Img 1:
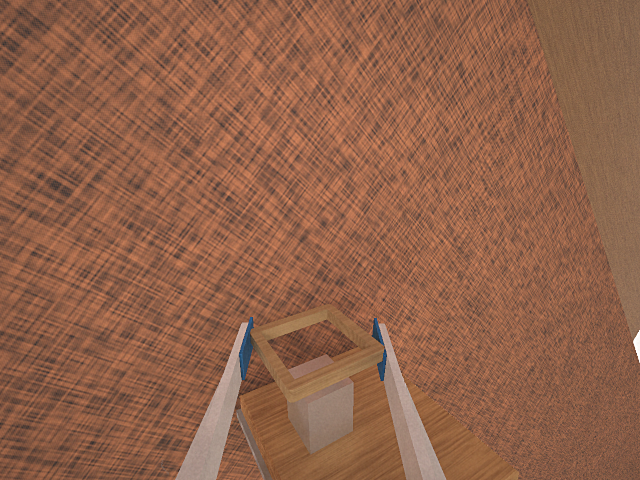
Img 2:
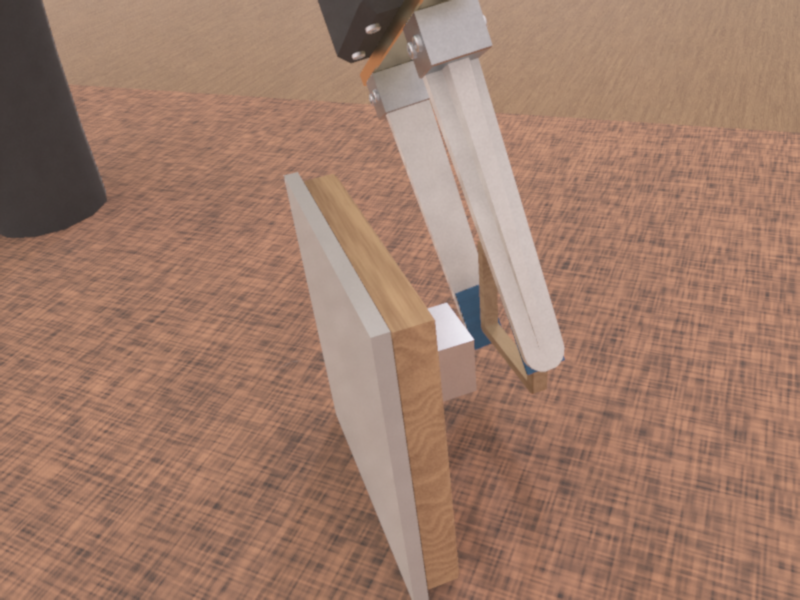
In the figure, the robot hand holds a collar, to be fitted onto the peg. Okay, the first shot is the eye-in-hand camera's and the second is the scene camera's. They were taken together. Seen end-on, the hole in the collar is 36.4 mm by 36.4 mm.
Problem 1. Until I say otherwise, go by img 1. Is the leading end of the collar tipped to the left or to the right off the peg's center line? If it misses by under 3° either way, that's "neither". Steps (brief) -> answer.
Leading end at (313, 349)
10 mm back along its center line: (313, 331)
If it were straight, that would be at (313, 330)
The difference has a component of 0.1 px to the left
At about 2.26 px/mm, that's 0.1 / 2.26 = 0.0 mm
Its rear end leans asin(0.0 / 10) = 0° that way
Final answer: neither

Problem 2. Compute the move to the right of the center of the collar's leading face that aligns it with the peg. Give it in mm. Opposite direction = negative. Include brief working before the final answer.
Leading end at (313, 349), peg at (318, 376)
Gap along the axis ≈ 19.8 mm
Pushed straight on, it lands at (315, 385)
Its miss has a component of 3.0 px to the left
Scale that way ≈ 2.09 px/mm
Offset = 3.0 / 2.09 = 1.4 mm
Final answer: +1.4

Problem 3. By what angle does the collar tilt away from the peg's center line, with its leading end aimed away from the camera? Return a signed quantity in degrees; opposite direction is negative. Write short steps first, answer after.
Leading end at (313, 349)
10 mm back along its center line: (313, 331)
If it were straight, that would be at (313, 330)
The difference has a component of 0.0 px nearer to the camera
At about 1.31 px/mm, that's 0.0 / 1.31 = 0.0 mm
Its rear end leans asin(0.0 / 10) = 0° that way
Final answer: 0

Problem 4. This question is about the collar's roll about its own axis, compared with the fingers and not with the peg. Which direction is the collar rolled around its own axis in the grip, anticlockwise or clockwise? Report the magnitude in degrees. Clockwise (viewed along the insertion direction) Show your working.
Across its leading end, its midline runs from (266, 368) to (354, 333)
Square in the fingers, that would run from (263, 351) to (364, 348)
So it's rolled about 30° anticlockwise
Final answer: Anticlockwise, 30°

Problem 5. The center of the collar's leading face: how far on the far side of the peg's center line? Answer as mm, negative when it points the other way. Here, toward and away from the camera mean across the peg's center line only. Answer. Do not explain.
-5.7

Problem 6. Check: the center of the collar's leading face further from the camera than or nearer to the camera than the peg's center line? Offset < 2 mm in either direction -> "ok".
Nearer
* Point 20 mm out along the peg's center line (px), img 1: (316, 341)
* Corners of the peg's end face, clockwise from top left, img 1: (284, 371), (326, 354), (353, 382), (307, 403)
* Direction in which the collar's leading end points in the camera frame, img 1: [0.03, 0.95, 0.32]
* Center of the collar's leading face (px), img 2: (504, 316)
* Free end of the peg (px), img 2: (461, 346)
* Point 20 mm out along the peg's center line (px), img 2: (509, 331)
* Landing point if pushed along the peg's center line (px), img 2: (456, 331)

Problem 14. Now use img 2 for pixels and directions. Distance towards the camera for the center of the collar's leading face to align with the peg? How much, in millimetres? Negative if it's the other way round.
+0.1
